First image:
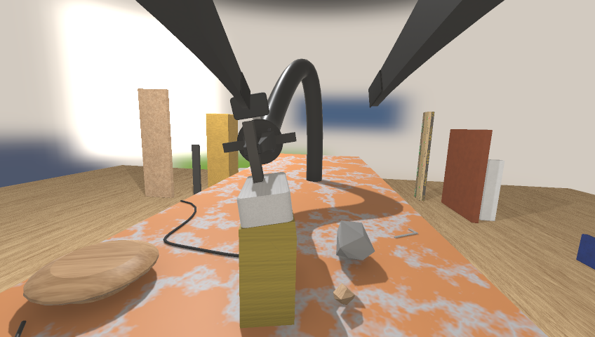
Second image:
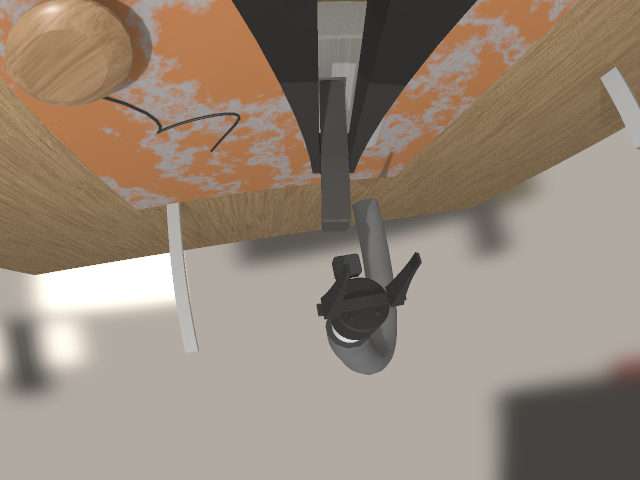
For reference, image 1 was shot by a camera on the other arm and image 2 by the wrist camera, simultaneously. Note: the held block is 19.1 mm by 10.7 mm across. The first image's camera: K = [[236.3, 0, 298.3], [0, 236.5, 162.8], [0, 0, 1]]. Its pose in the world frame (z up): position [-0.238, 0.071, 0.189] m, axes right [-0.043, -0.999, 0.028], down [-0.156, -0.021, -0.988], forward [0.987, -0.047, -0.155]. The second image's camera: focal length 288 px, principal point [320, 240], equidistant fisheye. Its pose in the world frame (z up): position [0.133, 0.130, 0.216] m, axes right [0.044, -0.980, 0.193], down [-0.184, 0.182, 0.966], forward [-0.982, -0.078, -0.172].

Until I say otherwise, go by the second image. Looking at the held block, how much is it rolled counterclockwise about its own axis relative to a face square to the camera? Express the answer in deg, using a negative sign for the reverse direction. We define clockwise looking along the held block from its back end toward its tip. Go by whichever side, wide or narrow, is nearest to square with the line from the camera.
-3
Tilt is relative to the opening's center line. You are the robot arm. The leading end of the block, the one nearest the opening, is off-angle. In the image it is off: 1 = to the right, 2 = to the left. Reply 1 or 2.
1
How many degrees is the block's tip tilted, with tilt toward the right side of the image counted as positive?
3°
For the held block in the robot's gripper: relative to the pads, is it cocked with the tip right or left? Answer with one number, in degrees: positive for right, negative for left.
0
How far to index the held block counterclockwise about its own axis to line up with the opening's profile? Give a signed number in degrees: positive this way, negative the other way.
1
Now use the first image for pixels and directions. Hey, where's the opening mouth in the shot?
[259, 180]
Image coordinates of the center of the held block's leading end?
[259, 180]
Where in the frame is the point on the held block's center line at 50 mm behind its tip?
[250, 136]
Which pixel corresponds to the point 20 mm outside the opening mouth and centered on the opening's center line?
[257, 163]
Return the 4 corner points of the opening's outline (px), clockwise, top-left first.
[254, 179], [265, 177], [264, 182], [252, 183]
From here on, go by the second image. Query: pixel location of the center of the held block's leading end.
[330, 91]
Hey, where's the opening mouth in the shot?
[331, 91]
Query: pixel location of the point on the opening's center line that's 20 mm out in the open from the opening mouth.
[335, 125]
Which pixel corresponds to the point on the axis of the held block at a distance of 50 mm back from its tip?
[334, 188]
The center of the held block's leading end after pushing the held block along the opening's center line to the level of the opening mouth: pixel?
[330, 91]
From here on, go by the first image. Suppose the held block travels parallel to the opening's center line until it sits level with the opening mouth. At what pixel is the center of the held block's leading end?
[259, 180]
